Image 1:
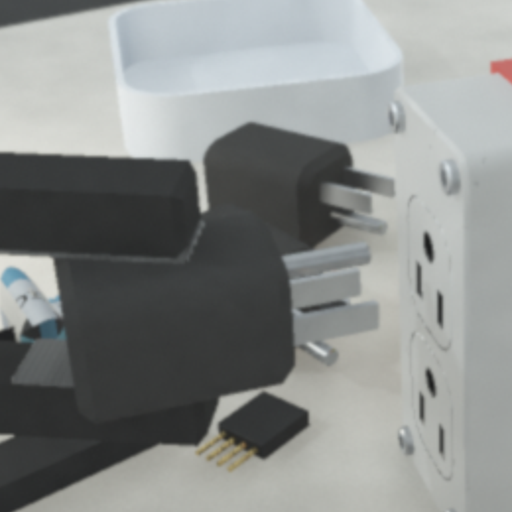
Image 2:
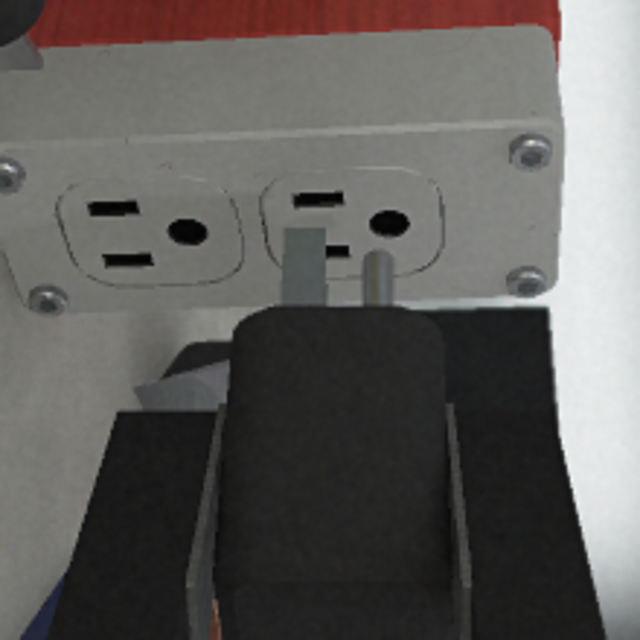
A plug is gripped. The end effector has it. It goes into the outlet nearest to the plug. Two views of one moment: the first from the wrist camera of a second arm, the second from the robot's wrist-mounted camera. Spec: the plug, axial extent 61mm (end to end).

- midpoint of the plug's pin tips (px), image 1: (368,276)
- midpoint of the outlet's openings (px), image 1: (428,272)
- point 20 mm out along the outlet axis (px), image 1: (334,290)
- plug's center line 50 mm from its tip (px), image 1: (121,323)
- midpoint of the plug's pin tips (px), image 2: (340,257)
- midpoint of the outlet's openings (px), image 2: (353,225)
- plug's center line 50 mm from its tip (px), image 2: (334,550)
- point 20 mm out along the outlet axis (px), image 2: (352,323)
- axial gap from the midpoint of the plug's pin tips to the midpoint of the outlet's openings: 11.2 mm
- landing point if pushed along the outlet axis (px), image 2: (341,203)
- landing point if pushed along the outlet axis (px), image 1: (420,267)

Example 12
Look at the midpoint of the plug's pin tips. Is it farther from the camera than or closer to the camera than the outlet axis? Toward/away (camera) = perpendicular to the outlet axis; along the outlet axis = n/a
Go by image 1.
farther

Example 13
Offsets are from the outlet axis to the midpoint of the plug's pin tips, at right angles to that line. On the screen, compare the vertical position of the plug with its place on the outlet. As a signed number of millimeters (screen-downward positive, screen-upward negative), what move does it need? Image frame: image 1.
+1.4 mm

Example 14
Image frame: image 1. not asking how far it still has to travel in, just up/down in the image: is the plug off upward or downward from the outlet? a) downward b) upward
b

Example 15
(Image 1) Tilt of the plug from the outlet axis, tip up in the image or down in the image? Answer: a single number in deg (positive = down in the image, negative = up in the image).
0.0
